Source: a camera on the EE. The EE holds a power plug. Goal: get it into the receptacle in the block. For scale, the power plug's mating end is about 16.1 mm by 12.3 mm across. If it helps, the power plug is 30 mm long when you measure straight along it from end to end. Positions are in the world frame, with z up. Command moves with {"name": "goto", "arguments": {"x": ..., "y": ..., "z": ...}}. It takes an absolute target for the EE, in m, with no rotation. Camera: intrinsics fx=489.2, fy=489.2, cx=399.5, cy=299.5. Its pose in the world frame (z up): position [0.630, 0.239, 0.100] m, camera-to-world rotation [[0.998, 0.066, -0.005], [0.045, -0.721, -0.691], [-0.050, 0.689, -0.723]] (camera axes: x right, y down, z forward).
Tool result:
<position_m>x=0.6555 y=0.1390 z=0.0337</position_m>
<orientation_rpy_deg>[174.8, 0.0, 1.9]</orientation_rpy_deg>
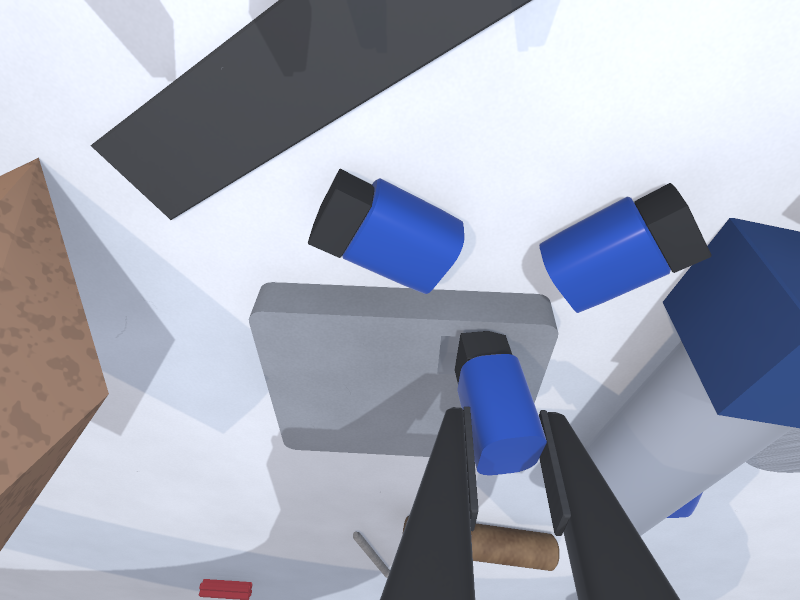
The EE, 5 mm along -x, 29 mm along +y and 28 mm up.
{"name": "goto", "arguments": {"x": 0.6505, "y": 0.1680, "z": 0.0617}}
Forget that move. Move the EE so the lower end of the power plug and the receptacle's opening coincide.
{"name": "goto", "arguments": {"x": 0.6514, "y": 0.1339, "z": 0.0322}}
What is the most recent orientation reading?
[174.8, 0.0, 1.9]
